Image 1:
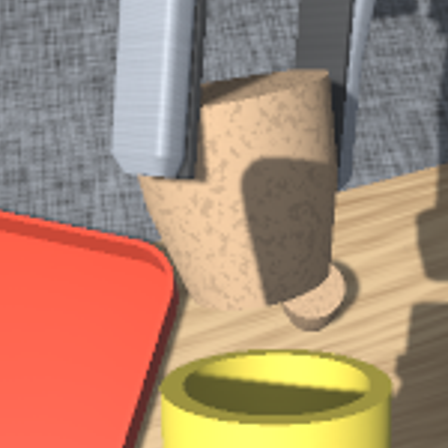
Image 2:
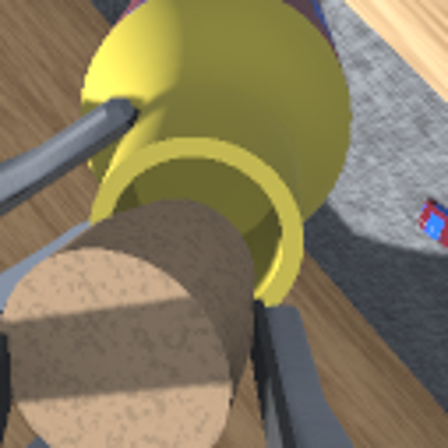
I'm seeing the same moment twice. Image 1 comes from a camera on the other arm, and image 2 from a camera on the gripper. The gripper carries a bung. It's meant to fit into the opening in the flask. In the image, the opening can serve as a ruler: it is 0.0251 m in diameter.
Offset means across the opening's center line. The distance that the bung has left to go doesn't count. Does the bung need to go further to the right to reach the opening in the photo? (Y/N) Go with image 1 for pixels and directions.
Y

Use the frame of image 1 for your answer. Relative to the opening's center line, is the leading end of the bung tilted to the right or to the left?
right

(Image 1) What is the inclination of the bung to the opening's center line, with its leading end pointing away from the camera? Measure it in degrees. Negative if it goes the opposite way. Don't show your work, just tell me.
9

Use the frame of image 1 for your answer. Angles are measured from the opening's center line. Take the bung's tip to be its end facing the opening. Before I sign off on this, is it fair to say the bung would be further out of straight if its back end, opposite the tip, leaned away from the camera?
No

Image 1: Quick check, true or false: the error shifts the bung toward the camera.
False

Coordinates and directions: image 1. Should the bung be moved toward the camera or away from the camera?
toward the camera
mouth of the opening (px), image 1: (276, 381)
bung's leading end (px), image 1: (260, 280)
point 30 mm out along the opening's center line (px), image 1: (276, 156)
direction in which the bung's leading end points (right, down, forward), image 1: [0.16, 0.93, 0.34]
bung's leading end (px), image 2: (184, 267)
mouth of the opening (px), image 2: (194, 239)
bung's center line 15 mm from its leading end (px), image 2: (143, 321)
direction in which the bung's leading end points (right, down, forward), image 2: [0.35, -0.18, 0.92]
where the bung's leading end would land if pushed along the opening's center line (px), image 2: (191, 223)
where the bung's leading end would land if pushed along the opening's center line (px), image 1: (261, 378)
